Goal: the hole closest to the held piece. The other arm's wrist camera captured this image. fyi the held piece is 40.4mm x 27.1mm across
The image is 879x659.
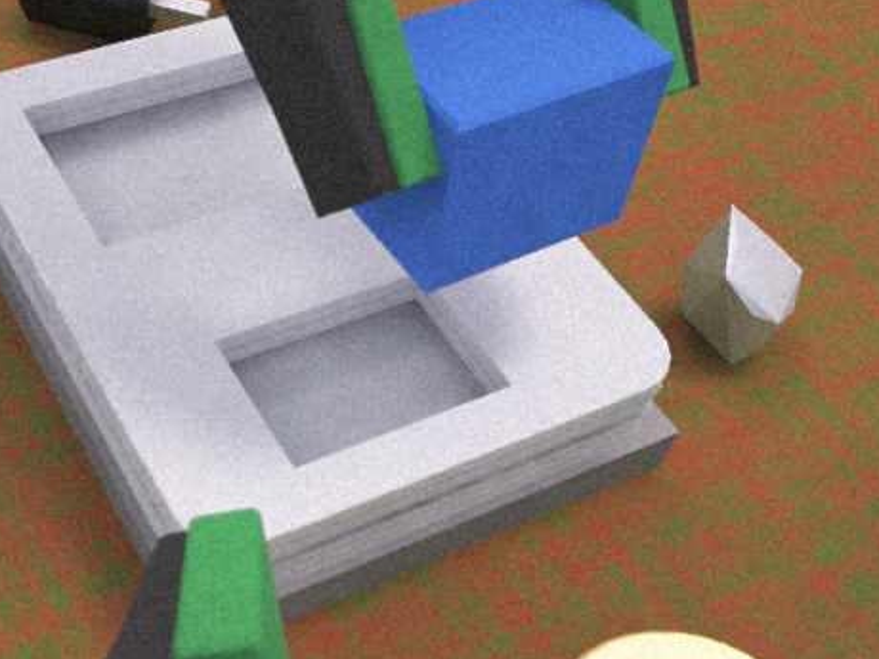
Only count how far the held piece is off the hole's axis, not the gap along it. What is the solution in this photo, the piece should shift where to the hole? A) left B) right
A
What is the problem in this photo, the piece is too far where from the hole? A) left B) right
B
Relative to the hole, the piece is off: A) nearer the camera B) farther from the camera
B
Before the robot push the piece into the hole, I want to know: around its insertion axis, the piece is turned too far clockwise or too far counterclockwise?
Too far counterclockwise
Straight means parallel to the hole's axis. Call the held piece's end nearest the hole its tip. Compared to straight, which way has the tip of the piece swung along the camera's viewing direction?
Toward the camera
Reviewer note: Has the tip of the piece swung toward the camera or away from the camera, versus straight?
The tip has swung 2° toward the camera.
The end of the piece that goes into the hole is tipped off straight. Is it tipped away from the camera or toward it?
toward
